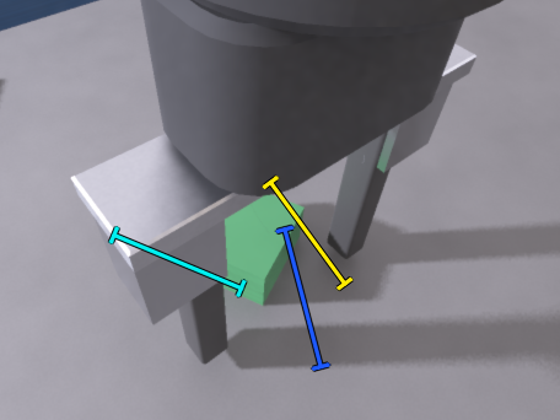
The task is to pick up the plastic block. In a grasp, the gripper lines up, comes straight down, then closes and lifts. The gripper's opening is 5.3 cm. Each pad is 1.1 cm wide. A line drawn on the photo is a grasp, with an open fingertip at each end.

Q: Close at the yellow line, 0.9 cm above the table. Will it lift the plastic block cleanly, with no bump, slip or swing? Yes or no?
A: No
